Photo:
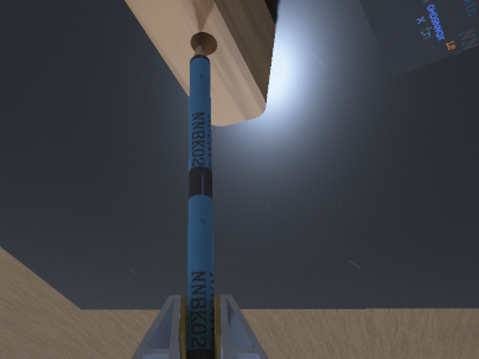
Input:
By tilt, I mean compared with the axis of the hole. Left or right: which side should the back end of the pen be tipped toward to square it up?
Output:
Left
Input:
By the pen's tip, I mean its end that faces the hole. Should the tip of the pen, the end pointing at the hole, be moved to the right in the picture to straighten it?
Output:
Yes
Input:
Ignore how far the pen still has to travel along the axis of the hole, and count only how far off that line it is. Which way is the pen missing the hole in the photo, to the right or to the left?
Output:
It's missing it to the left.
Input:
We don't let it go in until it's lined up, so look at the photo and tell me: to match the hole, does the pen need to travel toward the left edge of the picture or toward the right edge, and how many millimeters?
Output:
Toward the right edge, 1.5 mm
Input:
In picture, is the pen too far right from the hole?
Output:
No
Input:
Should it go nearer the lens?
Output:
No
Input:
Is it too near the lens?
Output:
Yes
